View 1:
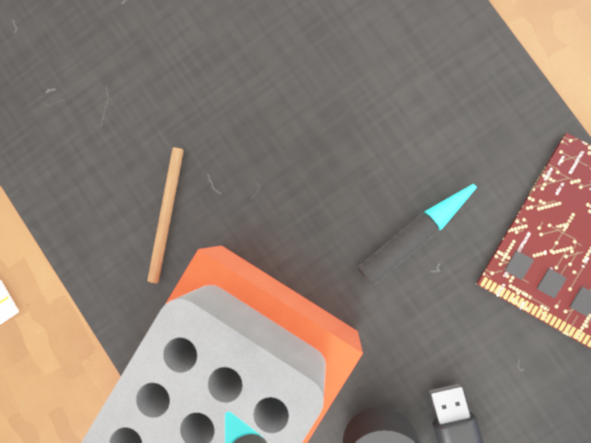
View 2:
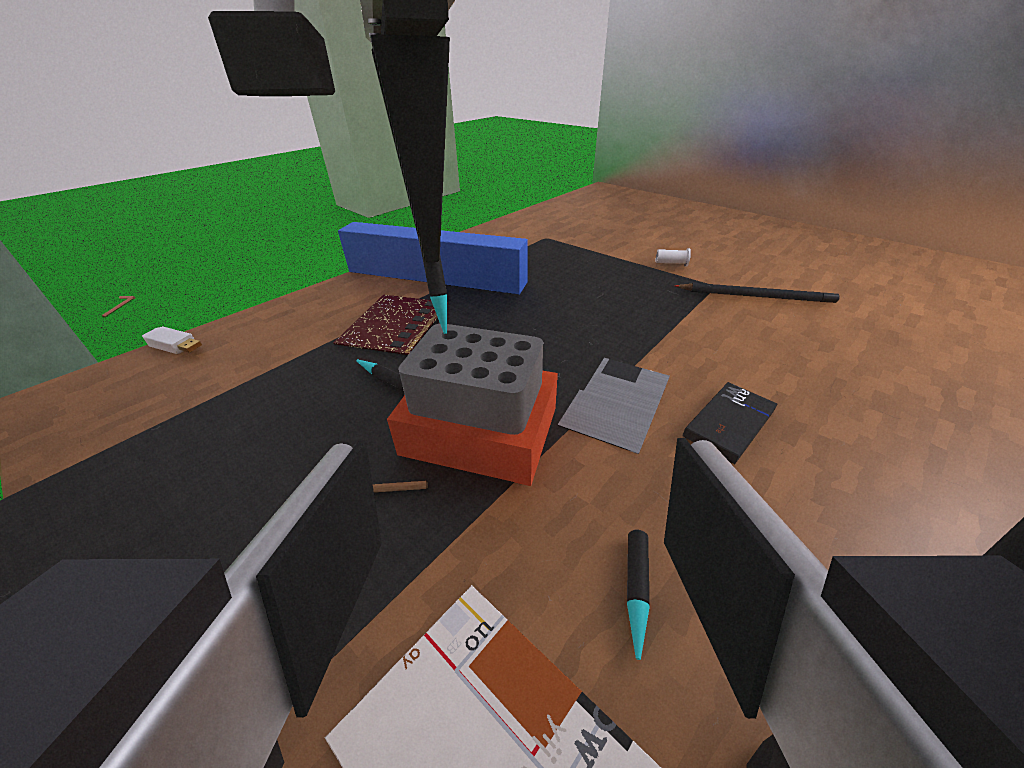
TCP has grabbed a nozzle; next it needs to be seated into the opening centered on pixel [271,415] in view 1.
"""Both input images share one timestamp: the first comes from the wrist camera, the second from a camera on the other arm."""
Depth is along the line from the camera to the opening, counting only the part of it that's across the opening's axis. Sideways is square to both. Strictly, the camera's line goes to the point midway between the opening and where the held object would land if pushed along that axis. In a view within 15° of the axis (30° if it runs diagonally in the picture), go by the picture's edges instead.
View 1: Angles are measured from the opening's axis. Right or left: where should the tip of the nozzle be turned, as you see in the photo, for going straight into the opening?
right
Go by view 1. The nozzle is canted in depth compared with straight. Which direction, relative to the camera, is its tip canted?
Away from the camera
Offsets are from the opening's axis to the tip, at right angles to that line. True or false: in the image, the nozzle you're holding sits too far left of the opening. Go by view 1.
True
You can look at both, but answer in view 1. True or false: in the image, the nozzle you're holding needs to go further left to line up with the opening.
False
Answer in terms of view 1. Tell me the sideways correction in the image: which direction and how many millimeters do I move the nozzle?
Right, 10.4 mm
